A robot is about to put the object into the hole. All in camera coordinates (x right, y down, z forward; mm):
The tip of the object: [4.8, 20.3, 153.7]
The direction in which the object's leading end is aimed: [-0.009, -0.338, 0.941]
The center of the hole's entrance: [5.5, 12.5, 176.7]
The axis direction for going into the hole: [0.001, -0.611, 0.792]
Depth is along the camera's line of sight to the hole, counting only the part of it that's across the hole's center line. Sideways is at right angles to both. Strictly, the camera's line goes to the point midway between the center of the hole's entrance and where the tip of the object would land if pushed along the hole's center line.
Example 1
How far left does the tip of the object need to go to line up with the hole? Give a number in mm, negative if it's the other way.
-0.3
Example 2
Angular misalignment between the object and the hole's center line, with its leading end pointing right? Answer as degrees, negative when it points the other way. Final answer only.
-1
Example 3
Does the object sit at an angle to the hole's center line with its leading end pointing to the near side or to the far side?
far side
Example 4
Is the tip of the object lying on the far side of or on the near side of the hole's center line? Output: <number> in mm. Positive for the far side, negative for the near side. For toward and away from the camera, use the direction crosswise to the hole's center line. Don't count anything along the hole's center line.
-7.9
